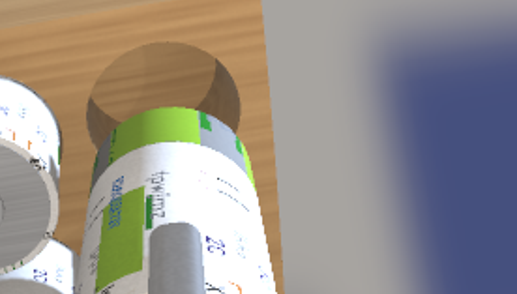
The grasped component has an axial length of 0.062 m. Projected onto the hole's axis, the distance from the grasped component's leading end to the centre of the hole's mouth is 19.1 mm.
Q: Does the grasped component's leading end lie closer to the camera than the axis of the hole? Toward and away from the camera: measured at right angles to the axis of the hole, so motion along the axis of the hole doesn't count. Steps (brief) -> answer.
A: Tip at (171, 179), hole at (164, 115)
Gap along the axis ≈ 19.1 mm
Pushed straight in, it lands at (161, 139)
Its miss has a component of 22.8 px farther from the camera
Scale that way ≈ 4.01 px/mm
Offset = 22.8 / 4.01 = 5.7 mm
Answer: No
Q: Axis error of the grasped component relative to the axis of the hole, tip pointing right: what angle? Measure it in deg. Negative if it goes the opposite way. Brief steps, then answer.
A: Tip at (171, 179)
10 mm back along its center line: (172, 203)
If it were straight, that would be at (178, 202)
The difference has a component of 5.5 px left
At about 5.09 px/mm, that's 5.5 / 5.09 = 1.1 mm
Its rear end leans asin(1.1 / 10) = 6° that way, so its tip points right
Answer: 6
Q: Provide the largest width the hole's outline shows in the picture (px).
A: 155 px
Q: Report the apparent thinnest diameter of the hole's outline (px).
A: 140 px
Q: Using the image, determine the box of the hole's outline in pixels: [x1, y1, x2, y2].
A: [86, 41, 240, 184]
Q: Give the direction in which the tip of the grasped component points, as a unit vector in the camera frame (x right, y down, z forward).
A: [0.03, -0.43, 0.90]
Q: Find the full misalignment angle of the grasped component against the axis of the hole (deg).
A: 6°
